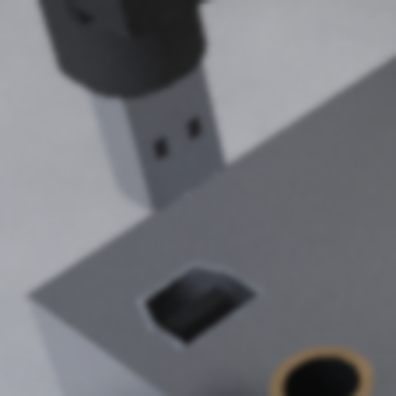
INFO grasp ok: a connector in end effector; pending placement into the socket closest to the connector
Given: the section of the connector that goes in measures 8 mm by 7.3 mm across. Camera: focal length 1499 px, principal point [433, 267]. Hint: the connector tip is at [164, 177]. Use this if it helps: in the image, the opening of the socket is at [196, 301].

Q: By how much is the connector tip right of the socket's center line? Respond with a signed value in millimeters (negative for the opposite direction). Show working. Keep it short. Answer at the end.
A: Tip at [164, 177], socket at [196, 301]
Gap along the axis ≈ 14.7 mm
Pushed straight in, it lands at [198, 303]
Its miss has a component of 1.7 px right
Scale that way ≈ 10.99 px/mm
Offset = 1.7 / 10.99 = 0.2 mm
So: 0.2

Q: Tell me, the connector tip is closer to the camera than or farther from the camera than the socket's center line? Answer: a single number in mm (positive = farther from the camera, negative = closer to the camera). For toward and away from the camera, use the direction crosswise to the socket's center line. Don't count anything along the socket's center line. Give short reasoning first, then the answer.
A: Tip at [164, 177], socket at [196, 301]
Gap along the axis ≈ 14.7 mm
Pushed straight in, it lands at [198, 303]
Its miss has a component of 2.0 px closer to the camera
Scale that way ≈ 7.04 px/mm
Offset = 2.0 / 7.04 = 0.3 mm
So: -0.3
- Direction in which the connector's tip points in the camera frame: [0.09, 0.75, 0.65]
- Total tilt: 0°
